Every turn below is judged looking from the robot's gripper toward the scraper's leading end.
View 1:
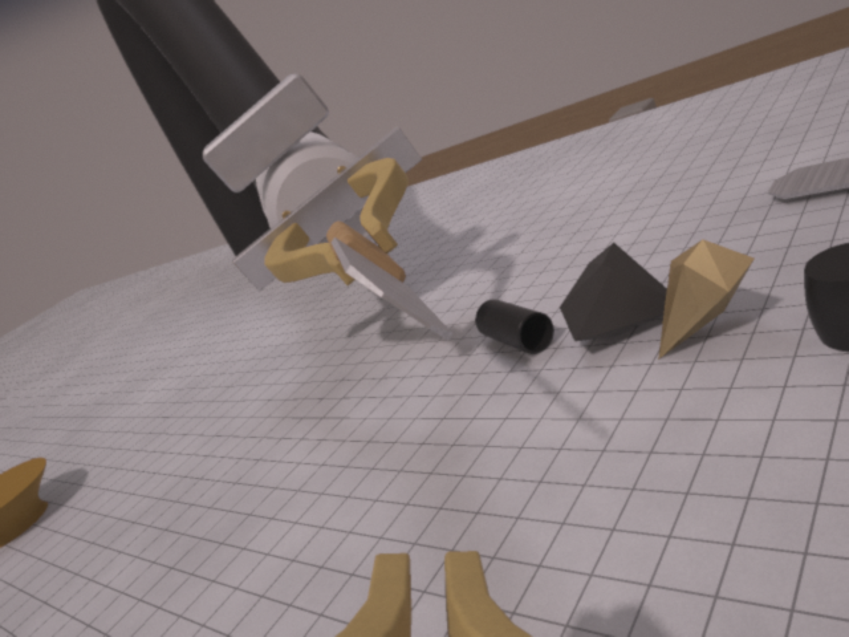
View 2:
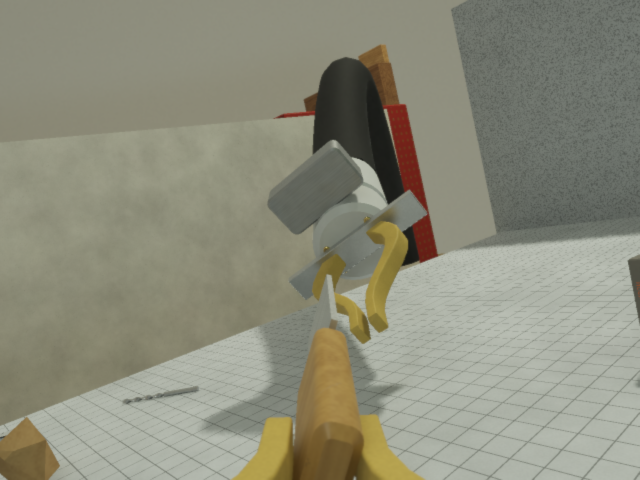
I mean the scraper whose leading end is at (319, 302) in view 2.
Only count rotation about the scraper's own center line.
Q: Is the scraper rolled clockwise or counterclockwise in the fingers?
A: Clockwise
